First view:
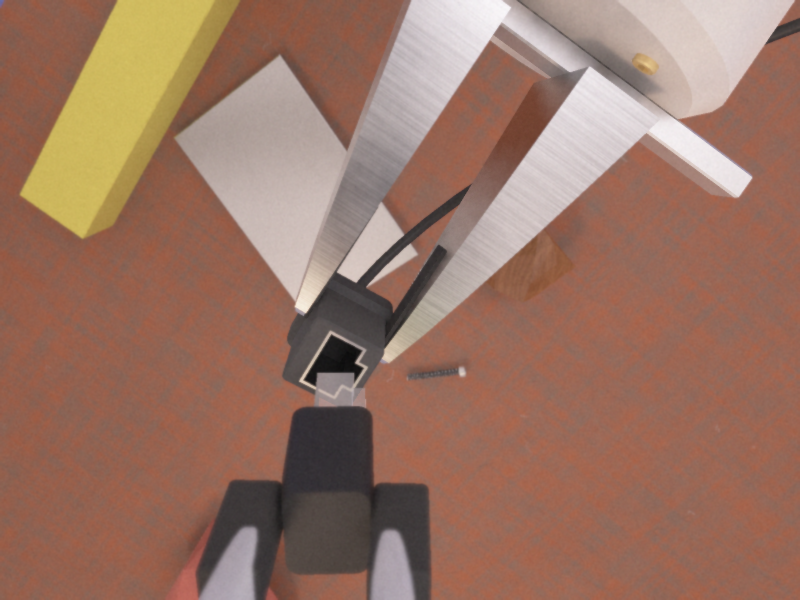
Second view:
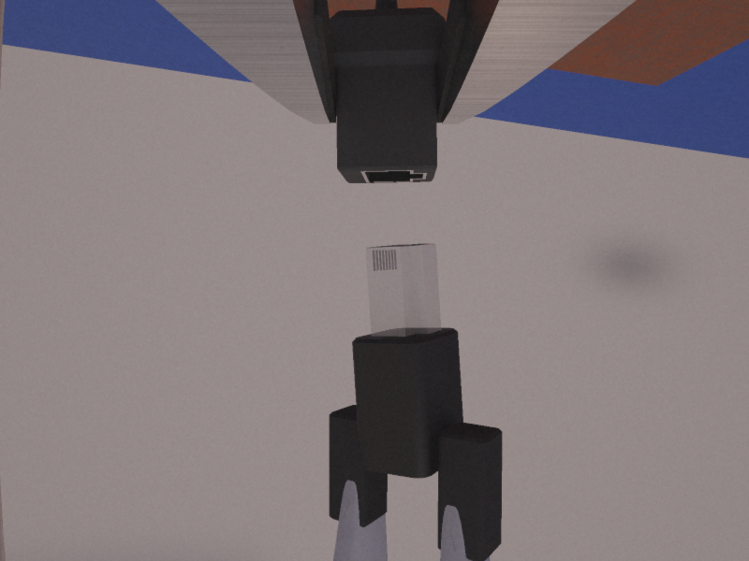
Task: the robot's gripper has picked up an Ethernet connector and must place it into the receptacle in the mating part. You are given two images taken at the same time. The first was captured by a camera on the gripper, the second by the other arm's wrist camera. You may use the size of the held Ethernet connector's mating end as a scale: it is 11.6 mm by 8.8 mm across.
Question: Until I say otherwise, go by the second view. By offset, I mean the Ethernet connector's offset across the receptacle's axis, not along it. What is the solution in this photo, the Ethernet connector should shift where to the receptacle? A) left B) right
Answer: A
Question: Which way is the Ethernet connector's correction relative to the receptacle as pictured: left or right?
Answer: Left
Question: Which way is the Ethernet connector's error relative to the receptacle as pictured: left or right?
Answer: Right
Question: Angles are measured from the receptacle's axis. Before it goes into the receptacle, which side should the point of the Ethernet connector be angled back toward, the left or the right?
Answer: It should be angled back toward the right.
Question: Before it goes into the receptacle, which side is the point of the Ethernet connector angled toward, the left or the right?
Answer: It's angled toward the left.
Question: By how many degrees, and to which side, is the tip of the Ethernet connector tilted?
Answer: 3° to the left
